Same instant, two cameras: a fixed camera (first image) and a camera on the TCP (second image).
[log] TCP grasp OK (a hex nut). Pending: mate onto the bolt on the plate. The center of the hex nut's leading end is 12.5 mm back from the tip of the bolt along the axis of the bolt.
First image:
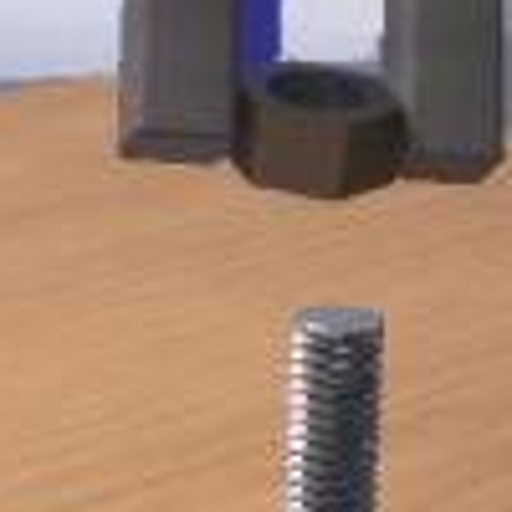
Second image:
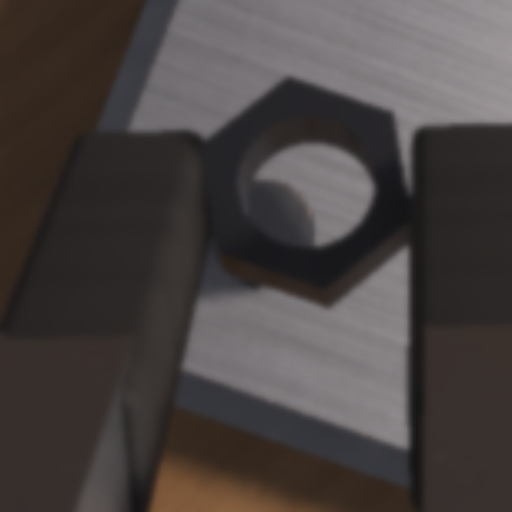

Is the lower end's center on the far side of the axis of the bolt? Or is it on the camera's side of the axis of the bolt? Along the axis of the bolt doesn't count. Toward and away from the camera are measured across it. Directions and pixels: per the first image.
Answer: camera's side

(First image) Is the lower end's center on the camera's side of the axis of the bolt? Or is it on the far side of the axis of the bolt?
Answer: camera's side

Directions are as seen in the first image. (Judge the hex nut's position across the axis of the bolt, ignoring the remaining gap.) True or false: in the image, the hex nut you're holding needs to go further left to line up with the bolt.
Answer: False

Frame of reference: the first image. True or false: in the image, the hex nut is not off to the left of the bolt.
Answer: False

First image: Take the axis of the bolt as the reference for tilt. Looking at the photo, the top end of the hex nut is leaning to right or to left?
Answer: right

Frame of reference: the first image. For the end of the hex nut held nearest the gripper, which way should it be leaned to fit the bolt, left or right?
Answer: left

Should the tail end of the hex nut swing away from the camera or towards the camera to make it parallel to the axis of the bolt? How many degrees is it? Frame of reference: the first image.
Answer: 9° away

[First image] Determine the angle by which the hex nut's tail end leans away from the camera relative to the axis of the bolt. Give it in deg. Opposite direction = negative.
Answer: -9
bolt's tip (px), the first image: (339, 316)
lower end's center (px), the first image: (307, 169)
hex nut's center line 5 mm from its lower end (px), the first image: (315, 111)
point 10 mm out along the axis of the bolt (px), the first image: (344, 196)
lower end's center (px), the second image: (312, 205)
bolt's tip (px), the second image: (262, 230)
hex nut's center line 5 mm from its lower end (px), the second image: (308, 188)
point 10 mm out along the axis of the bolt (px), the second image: (261, 223)
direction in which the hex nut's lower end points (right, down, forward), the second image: [-0.07, 0.25, 0.97]
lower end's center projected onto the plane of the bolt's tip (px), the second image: (309, 216)
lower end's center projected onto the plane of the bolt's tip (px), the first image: (300, 320)
